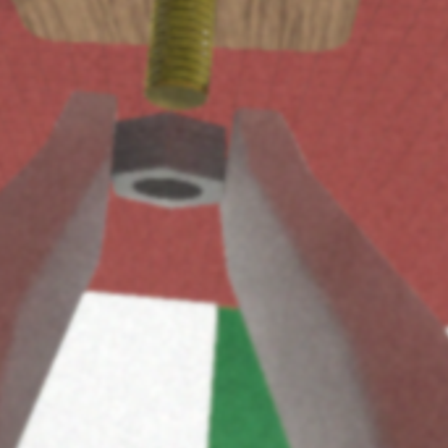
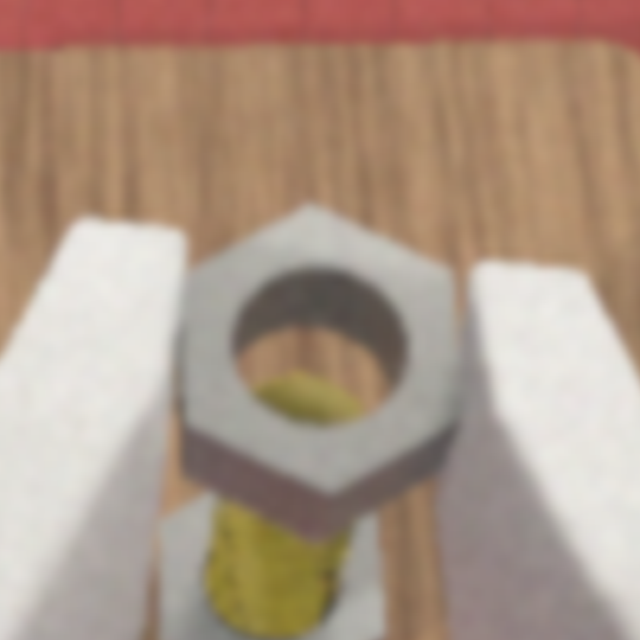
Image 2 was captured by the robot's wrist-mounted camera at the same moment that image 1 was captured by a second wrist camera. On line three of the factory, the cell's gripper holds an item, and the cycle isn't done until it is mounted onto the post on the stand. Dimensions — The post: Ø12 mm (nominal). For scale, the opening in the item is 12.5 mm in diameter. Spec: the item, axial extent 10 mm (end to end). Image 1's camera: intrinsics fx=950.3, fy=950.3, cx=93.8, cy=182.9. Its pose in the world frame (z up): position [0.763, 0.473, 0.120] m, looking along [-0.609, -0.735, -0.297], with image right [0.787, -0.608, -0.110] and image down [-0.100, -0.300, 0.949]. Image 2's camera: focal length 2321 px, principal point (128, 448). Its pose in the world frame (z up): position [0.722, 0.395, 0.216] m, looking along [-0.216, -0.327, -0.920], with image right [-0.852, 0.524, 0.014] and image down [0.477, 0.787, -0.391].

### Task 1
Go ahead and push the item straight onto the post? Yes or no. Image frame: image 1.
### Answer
Yes. It's lined up and straight, so slide it straight on.
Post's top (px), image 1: (175, 98)
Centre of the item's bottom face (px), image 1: (172, 134)
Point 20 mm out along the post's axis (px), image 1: (166, 205)
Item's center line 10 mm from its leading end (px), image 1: (167, 188)
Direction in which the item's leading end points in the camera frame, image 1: [0.11, -0.95, 0.30]
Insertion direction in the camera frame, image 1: [0.11, -0.95, 0.30]
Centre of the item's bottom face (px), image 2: (307, 405)
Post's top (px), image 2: (300, 442)
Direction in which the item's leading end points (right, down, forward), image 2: [-0.01, 0.39, 0.92]
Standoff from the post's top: 6.9 mm
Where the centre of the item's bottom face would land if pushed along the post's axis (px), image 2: (300, 442)
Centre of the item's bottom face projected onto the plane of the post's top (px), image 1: (175, 98)
